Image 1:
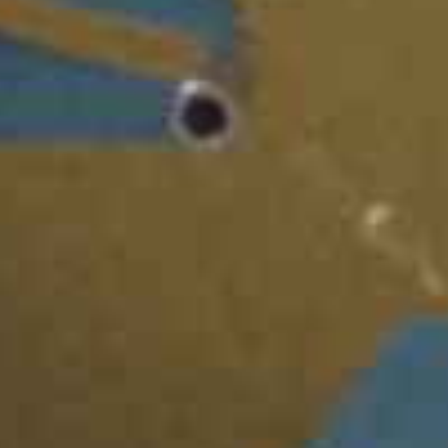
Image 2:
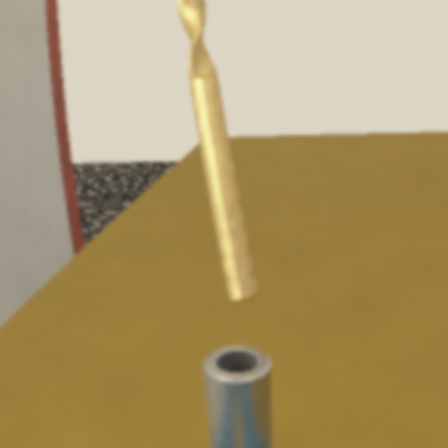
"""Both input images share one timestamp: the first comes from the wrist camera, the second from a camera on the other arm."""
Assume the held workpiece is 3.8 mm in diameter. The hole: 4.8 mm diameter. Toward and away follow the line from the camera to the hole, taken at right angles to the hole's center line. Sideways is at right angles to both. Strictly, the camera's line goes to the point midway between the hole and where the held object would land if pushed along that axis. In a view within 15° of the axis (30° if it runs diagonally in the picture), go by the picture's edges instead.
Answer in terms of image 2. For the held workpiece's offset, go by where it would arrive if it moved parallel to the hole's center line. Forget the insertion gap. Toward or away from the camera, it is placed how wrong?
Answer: Too far away from the camera
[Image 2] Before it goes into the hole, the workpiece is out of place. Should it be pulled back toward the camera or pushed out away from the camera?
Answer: Pulled back
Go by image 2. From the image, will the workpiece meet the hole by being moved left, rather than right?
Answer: Yes
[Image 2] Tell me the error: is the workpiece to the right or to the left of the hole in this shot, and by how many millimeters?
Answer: To the right, 1.1 millimeters
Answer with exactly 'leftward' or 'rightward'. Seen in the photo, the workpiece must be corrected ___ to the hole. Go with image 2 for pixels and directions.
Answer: leftward
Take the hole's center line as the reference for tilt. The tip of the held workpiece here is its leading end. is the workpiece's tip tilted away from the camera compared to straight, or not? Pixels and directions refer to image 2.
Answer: no
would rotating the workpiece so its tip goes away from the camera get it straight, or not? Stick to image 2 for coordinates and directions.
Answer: yes
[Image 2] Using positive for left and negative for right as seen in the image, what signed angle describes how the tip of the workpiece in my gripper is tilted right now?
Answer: -9°
